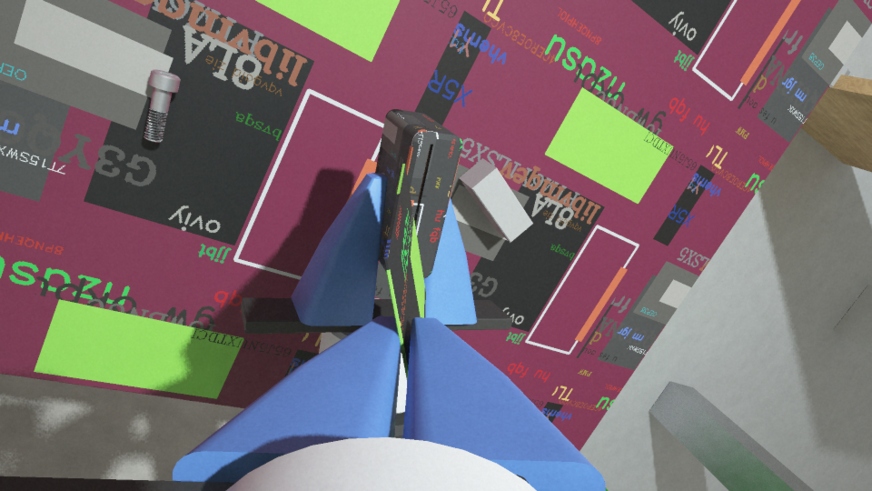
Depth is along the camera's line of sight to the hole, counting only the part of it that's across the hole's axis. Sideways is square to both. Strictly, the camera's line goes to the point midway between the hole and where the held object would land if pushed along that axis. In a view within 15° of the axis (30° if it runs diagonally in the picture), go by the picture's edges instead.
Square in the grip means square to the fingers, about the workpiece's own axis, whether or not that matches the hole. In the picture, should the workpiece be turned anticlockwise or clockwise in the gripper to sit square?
clockwise
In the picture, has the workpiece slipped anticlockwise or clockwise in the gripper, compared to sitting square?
anticlockwise
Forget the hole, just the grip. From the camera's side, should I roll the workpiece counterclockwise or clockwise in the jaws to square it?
clockwise
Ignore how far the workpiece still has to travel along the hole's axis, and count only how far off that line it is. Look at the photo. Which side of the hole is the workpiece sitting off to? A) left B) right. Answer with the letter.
A
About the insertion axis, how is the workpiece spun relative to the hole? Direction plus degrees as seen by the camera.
CCW 20°
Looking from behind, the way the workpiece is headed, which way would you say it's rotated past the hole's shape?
Counterclockwise.
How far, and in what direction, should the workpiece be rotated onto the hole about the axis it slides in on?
20 degrees clockwise
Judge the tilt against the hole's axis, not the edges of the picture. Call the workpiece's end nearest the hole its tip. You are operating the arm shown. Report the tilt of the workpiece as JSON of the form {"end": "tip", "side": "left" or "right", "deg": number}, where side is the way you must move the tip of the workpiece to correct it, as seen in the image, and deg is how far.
{"end": "tip", "side": "left", "deg": 14}
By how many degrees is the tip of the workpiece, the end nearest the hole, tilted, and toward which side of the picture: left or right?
14° to the right
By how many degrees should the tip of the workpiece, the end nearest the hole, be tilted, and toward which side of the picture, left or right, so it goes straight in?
14° to the left
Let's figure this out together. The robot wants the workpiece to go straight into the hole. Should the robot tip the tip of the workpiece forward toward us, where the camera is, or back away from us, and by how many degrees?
Forward toward us, 16 degrees.
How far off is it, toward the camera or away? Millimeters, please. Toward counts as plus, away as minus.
-1.9 mm
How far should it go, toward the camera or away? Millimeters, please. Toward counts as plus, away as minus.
+1.9 mm
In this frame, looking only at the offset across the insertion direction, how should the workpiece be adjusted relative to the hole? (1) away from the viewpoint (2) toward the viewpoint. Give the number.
2
